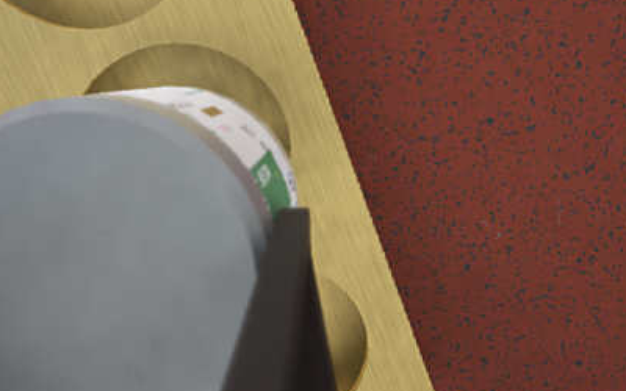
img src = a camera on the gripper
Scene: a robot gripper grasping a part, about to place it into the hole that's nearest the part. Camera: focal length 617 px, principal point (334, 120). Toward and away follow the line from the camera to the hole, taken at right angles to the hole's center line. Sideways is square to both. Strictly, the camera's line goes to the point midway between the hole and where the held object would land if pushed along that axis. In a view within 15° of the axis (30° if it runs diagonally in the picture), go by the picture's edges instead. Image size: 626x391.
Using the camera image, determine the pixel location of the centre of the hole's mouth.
(181, 152)
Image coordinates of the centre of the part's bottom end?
(182, 203)
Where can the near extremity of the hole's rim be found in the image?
(226, 54)
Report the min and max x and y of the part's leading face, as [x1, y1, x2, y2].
[75, 94, 291, 308]
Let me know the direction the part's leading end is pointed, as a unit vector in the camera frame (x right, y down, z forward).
[0.02, -0.08, 1.00]
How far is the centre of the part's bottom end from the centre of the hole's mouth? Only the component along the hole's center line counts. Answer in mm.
29.9 mm
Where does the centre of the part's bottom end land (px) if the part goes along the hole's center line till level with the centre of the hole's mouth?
(197, 167)
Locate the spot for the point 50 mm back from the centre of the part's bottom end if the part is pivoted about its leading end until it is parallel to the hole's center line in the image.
(139, 311)
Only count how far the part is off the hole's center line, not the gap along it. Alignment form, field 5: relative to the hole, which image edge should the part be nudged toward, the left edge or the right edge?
Left edge
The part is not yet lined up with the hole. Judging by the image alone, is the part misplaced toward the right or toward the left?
Toward the right
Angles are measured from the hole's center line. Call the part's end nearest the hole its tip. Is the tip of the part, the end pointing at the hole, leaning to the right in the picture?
Yes
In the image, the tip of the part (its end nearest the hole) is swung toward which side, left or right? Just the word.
right
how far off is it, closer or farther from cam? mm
farther, 2.2 mm
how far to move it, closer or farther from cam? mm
closer, 2.2 mm
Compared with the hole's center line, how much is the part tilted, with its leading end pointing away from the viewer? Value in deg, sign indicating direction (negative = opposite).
+4
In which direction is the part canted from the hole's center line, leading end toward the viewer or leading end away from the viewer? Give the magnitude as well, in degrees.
away, 4°
